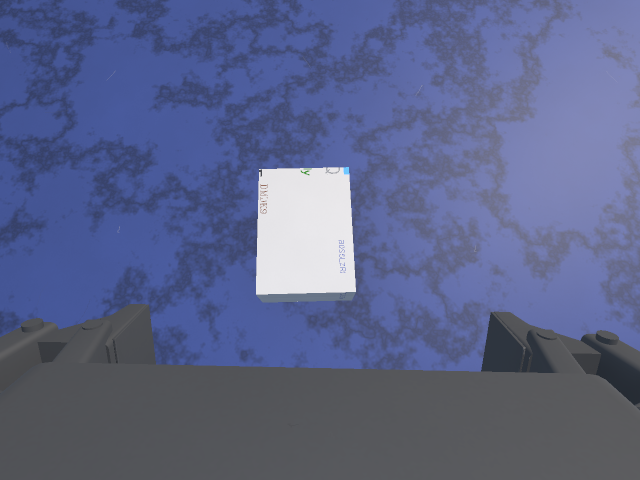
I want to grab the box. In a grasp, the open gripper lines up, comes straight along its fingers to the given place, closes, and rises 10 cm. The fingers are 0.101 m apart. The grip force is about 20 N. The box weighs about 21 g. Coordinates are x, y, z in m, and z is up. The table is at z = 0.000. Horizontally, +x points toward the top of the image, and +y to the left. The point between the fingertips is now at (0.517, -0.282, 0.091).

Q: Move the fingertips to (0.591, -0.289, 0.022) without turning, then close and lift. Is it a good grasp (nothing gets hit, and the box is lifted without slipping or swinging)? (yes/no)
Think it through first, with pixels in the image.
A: Open fingertips: (237, 205) and (426, 209)
Their height above the table: 0.022 m
Way in: clear.
The fingers overlap it by 0.011 m from their tips.
Width at the pads: 0.048 m
Once gripped, the pads press on it head-on.
Weight: about 21 g
Center of mass: (305, 235)
The pads can hold that.
Answer: yes

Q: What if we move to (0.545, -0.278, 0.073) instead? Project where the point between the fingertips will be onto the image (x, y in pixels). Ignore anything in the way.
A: (308, 268)

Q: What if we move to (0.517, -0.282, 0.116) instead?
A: (319, 338)

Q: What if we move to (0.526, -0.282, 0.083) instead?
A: (318, 315)

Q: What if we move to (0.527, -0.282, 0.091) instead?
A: (319, 311)

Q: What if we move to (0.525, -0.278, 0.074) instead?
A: (306, 322)

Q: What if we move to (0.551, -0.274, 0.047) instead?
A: (301, 269)

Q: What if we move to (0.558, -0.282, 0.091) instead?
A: (319, 217)
